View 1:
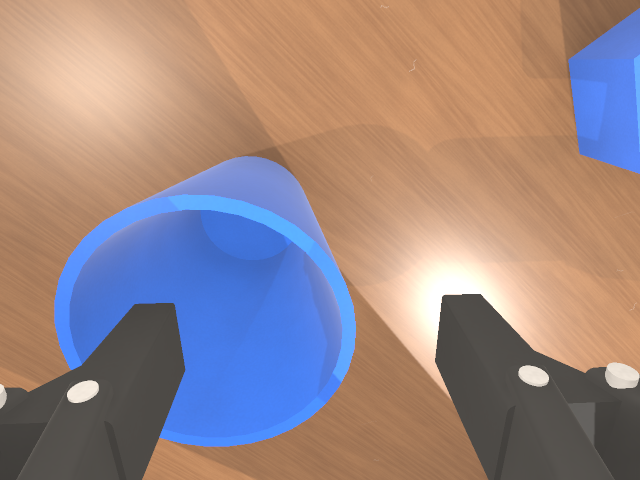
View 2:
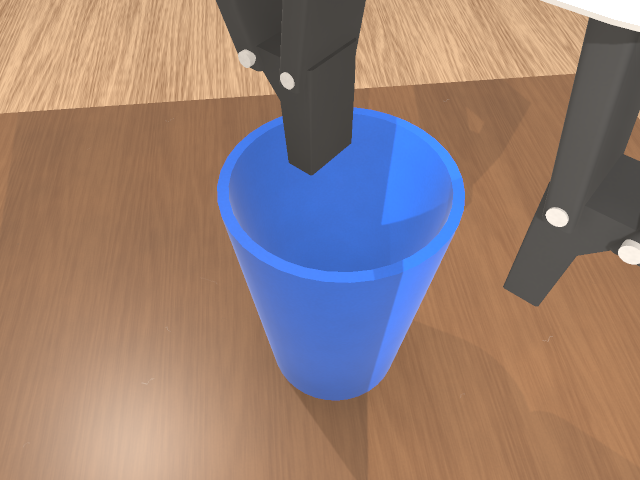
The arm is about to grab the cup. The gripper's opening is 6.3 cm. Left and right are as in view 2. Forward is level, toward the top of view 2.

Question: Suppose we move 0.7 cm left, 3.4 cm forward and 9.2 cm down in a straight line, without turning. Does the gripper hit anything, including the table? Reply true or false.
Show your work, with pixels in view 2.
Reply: Path of the gripper's tip: (419, 206) to (365, 291)
Height above the table: 10.3 cm to 1.1 cm
After 2.8 cm, a finger hits the cup at (311, 115).
Answer: true
